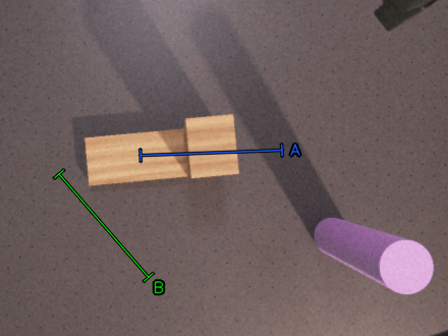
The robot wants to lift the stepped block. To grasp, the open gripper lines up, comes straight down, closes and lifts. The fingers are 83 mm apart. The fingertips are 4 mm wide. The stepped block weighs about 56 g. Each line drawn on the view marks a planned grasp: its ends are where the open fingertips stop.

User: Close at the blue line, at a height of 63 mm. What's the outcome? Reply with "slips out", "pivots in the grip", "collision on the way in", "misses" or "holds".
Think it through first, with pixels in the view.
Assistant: Open fingertips: (140, 155) and (281, 150)
Way in: clear.
The fingers overlap it by 10 mm from their tips.
Width at the pads: 26 mm
Once gripped, the pads press on it head-on.
Weight: about 56 g
Center of mass: (185, 151), 15 mm horizontally from the middle of where it's gripped
The pads can hold that.
Answer: holds
